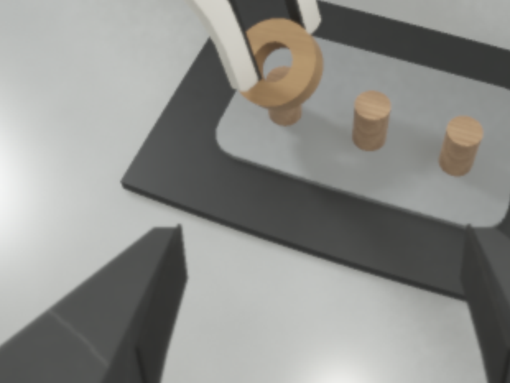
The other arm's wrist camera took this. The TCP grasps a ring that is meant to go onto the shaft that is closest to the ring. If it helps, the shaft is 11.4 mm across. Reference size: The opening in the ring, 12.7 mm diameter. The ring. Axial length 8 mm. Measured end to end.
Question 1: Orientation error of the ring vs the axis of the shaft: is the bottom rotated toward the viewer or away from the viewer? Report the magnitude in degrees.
away, 24.9°
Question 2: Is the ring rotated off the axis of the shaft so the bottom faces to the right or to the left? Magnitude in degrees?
right, 20.4°
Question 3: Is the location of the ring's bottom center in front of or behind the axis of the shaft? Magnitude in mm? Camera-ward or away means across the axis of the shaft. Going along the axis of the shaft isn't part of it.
in front, 1.6 mm
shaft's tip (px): [283, 79]
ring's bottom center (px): [281, 68]
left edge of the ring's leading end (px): [241, 74]
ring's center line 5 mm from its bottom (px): [275, 64]
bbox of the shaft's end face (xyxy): [265, 66, 301, 93]
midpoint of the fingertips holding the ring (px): [279, 57]
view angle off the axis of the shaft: 39.8°
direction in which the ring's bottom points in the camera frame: [0.30, 0.25, 0.92]
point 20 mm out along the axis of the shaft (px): [281, 36]
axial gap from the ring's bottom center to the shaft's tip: 7.5 mm
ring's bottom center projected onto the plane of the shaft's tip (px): [282, 83]
